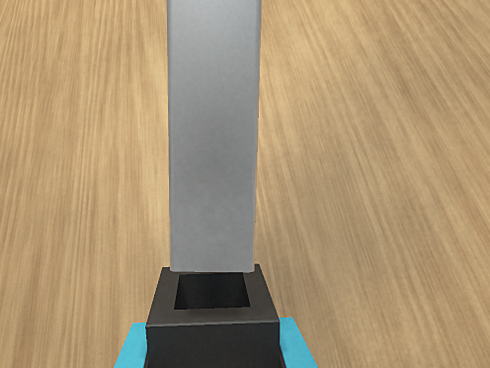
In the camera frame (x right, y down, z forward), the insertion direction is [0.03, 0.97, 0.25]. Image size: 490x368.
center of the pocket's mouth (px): (211, 289)
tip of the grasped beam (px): (212, 258)
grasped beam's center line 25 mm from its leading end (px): (212, 162)
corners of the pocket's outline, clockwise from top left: (179, 274), (242, 272), (250, 307), (173, 309)
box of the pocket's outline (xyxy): [173, 272, 250, 309]
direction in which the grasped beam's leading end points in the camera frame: [-0.01, 0.99, 0.15]
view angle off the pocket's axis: 61°
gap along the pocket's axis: 13.2 mm
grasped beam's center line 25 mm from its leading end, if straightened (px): (208, 163)
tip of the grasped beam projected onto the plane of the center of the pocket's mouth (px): (213, 303)

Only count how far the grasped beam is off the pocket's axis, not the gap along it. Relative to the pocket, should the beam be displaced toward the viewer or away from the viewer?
Away from the viewer

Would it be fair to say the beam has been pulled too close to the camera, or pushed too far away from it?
pulled

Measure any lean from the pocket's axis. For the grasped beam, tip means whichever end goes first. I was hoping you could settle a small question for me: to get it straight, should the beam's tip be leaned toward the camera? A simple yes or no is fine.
No

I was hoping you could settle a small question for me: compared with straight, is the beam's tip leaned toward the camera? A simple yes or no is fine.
Yes
